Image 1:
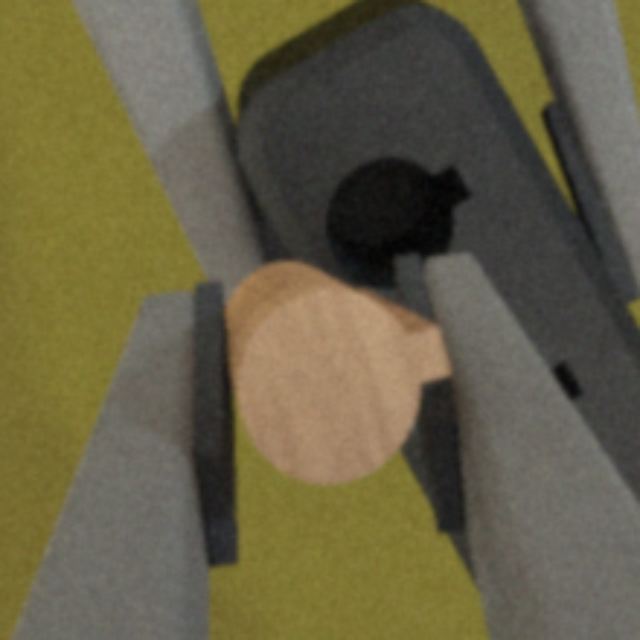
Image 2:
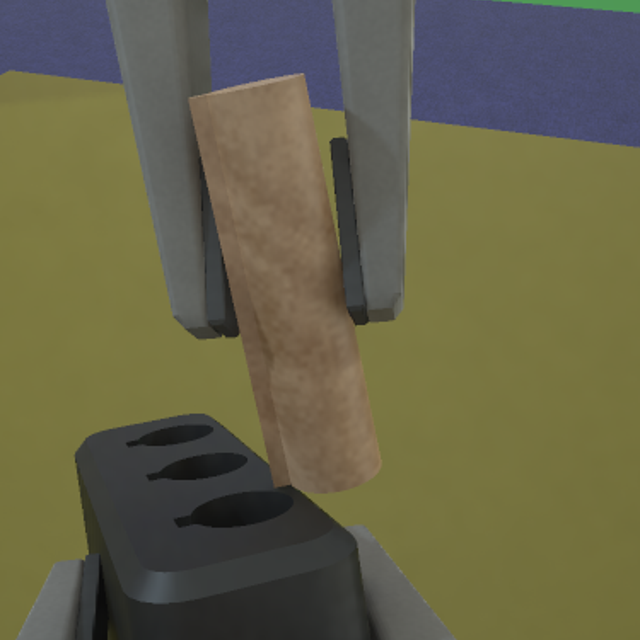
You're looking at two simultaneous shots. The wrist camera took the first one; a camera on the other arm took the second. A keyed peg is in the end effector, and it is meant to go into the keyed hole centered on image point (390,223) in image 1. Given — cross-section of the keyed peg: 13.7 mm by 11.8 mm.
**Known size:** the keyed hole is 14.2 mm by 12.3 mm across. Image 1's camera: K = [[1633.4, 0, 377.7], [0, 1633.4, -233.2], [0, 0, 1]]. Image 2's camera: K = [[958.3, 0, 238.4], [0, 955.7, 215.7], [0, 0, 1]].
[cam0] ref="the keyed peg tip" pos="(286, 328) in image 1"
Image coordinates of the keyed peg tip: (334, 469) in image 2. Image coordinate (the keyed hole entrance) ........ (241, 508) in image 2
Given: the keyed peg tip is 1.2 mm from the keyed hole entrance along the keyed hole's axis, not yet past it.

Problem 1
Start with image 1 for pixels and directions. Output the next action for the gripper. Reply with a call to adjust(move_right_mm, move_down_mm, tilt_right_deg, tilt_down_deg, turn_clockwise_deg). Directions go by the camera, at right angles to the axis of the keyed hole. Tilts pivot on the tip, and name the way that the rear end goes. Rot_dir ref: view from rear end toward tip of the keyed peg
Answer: adjust(9.8, -9.1, -1, 10, -15)

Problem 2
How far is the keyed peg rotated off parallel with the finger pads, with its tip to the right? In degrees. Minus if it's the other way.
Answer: -4
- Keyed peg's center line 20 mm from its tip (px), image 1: (300, 346)
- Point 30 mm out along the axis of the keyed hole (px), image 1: (427, 299)
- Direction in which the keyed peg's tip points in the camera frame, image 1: [-0.11, 0.25, 0.96]
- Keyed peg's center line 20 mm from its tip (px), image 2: (303, 318)
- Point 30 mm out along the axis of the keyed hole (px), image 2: (206, 258)
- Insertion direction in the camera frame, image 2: [0.14, 0.99, 0.02]
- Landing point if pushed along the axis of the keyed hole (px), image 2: (336, 478)
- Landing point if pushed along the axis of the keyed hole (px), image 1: (285, 324)

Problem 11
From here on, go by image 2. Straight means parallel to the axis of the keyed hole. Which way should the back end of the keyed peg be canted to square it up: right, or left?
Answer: It should be canted right.

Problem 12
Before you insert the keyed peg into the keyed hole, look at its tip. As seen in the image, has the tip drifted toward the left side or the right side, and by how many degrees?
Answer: The right side, 4 degrees

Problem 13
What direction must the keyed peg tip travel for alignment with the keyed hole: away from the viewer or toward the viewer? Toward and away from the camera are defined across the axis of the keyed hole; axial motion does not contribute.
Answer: Toward

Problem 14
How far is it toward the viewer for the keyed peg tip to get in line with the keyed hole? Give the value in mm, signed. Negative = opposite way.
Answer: +6

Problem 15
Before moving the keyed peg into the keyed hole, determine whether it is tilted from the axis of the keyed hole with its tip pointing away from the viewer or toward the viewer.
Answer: Away
